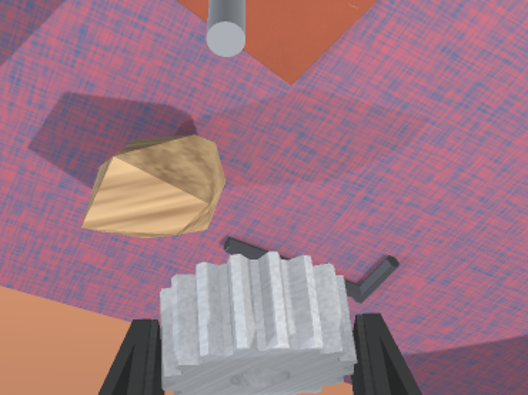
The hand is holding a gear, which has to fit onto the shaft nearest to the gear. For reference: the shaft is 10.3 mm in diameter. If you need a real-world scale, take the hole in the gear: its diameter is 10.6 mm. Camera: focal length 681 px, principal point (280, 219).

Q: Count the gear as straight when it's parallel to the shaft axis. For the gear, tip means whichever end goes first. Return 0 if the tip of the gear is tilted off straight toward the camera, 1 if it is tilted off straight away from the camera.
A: 0
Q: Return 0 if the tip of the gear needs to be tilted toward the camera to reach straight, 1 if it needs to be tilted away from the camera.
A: 1
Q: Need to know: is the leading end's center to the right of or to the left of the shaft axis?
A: right
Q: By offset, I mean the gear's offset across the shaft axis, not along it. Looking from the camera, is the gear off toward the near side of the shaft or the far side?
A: Far side
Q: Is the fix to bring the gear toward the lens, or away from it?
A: Toward the lens, 6 mm.
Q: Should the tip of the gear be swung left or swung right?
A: It should be swung right.
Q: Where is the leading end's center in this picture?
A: (252, 294)
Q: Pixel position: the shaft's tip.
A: (226, 39)
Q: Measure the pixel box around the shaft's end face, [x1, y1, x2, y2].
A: [206, 21, 245, 56]
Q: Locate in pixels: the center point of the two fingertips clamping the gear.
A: (257, 337)
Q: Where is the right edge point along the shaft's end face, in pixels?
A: (245, 40)
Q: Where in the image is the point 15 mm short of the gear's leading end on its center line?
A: (260, 374)
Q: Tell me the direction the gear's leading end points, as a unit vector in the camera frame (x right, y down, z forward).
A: [-0.10, -0.87, 0.49]
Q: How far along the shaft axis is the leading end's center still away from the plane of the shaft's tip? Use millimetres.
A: 83 mm
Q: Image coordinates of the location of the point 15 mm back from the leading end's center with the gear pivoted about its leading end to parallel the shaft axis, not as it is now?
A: (254, 363)
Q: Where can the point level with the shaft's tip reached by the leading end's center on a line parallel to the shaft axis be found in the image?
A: (249, 59)
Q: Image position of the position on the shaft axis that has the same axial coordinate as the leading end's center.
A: (218, 272)
